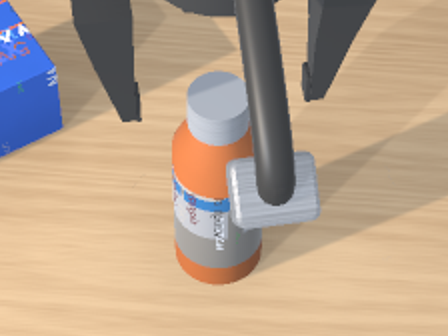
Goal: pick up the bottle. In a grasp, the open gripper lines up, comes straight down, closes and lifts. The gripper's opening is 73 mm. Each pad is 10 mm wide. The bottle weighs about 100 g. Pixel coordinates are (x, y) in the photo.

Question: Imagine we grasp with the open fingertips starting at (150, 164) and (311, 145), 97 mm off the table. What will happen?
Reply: It slips out as the fingers close.
